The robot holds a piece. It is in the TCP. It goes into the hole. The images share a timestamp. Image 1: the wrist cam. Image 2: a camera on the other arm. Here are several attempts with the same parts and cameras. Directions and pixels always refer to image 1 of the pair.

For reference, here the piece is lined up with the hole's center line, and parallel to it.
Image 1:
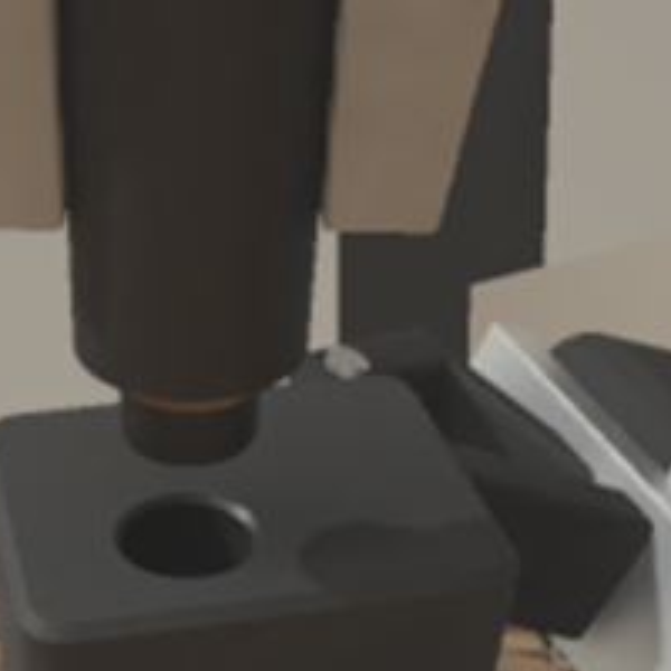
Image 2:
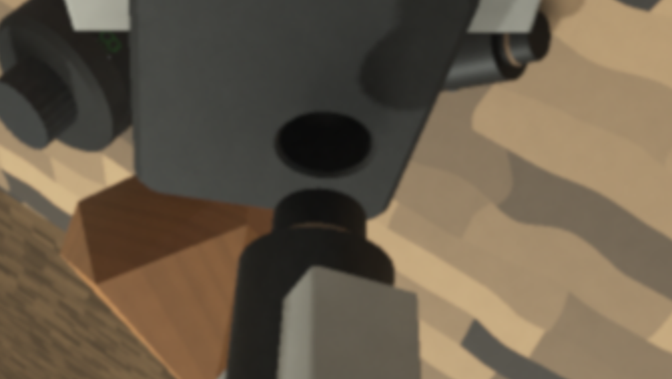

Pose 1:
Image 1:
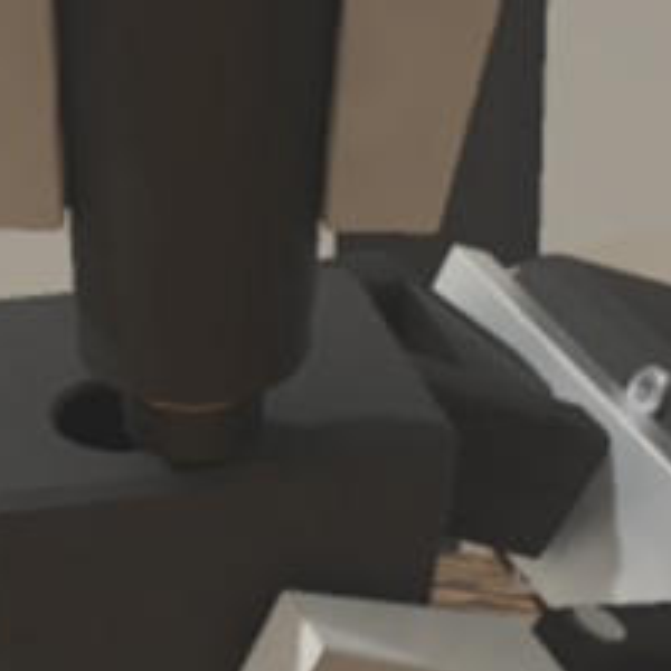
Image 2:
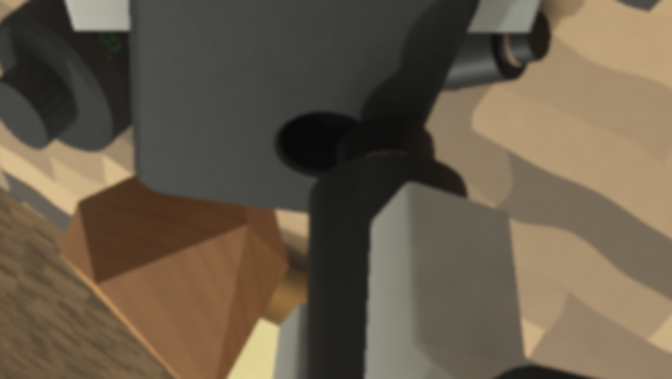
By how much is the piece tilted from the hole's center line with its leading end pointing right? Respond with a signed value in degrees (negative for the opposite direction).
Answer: +1
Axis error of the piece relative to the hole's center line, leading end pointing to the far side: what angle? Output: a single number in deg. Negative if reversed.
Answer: +4
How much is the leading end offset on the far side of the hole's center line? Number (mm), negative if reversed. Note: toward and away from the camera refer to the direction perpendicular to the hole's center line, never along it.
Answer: -5
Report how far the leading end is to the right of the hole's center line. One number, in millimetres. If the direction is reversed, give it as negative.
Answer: +5
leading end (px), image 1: (193, 423)
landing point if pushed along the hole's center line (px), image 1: (192, 446)

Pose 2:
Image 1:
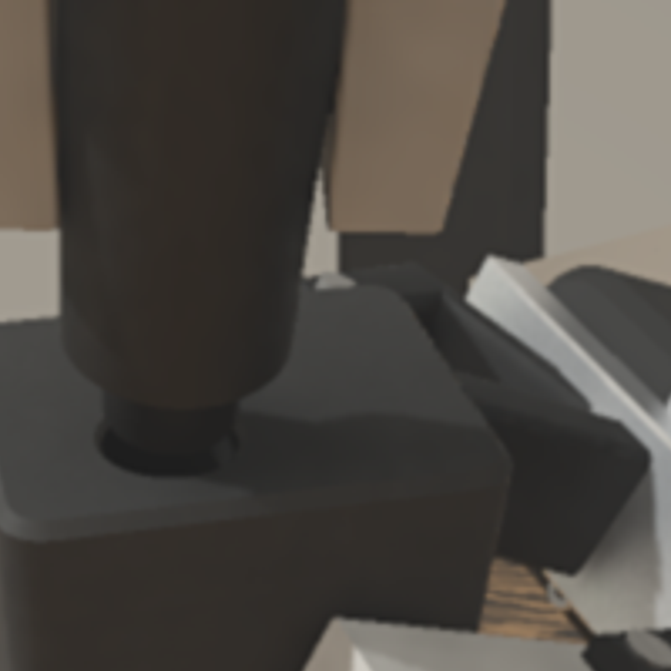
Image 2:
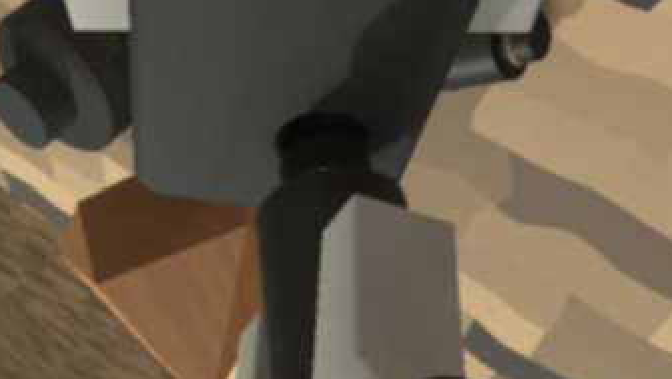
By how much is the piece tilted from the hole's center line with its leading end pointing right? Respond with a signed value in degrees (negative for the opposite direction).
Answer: -3
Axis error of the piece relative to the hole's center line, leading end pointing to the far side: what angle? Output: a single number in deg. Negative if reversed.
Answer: +9
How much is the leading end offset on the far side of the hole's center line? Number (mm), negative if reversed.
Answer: 0
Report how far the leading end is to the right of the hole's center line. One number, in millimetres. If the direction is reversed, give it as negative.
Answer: 0
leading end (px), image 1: (170, 410)
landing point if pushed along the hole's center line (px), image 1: (170, 436)
